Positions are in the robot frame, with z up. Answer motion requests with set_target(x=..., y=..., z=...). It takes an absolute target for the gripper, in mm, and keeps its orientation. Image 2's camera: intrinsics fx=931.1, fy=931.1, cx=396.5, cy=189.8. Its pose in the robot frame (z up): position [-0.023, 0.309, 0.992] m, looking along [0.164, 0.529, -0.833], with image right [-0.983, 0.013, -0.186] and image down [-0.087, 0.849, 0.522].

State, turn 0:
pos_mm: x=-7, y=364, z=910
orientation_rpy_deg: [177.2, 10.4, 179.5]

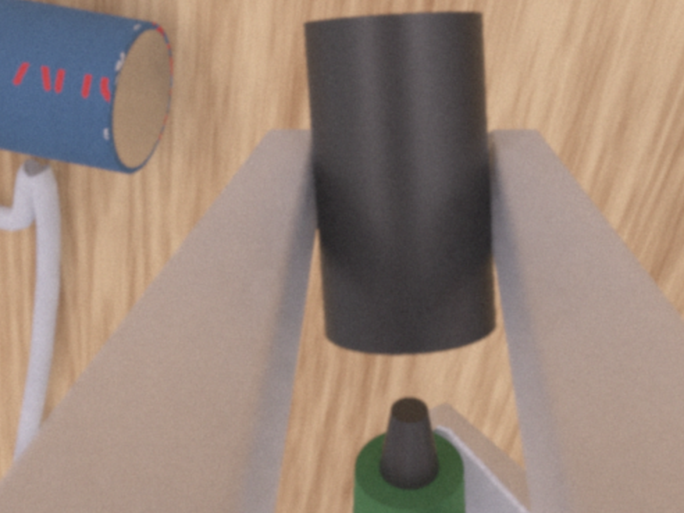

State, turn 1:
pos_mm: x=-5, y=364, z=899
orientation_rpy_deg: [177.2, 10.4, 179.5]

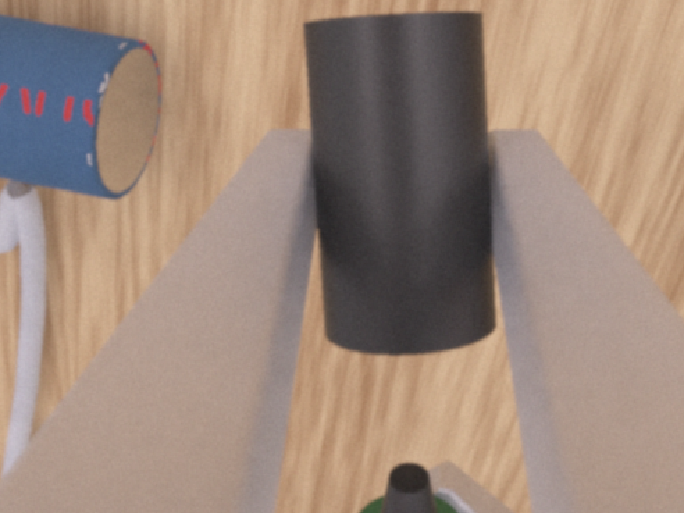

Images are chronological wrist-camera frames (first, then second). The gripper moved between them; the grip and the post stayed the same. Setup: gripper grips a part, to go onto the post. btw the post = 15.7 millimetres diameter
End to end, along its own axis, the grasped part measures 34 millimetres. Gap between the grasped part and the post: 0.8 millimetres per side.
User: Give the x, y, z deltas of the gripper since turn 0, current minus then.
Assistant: x=2, y=0, z=-11

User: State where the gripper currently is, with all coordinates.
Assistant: x=-5, y=364, z=899

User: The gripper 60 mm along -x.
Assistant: set_target(x=-65, y=364, z=899)
